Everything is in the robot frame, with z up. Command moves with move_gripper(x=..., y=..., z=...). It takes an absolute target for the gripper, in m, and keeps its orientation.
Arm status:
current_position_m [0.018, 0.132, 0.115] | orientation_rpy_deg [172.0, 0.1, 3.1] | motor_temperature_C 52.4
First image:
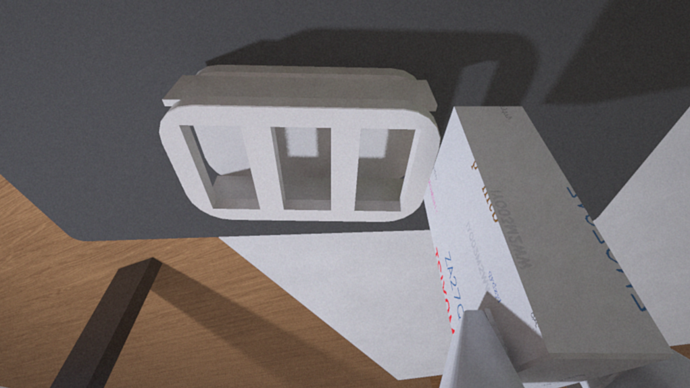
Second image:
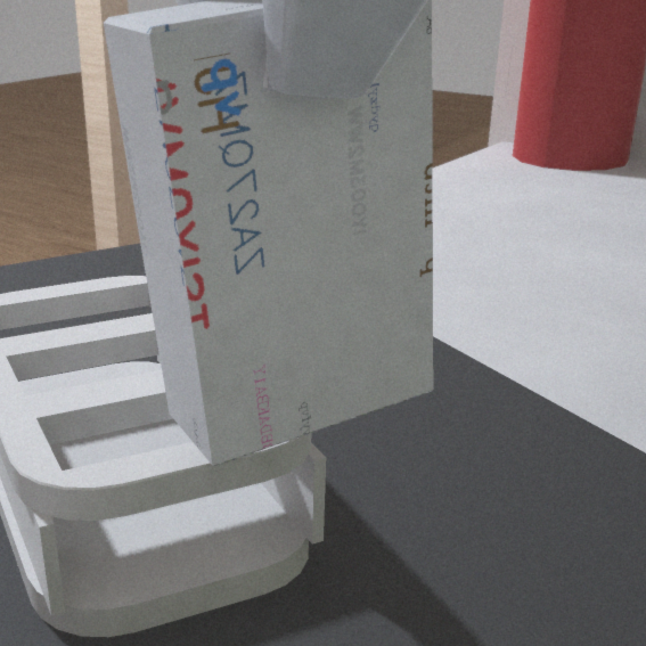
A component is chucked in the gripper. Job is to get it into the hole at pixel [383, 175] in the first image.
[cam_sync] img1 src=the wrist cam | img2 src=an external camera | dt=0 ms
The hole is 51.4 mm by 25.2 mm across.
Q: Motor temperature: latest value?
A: 52.4 C

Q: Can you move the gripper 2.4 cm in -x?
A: move_gripper(x=-0.006, y=0.132, z=0.115)

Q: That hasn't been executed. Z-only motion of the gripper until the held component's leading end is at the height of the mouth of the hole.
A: move_gripper(x=0.018, y=0.132, z=0.102)
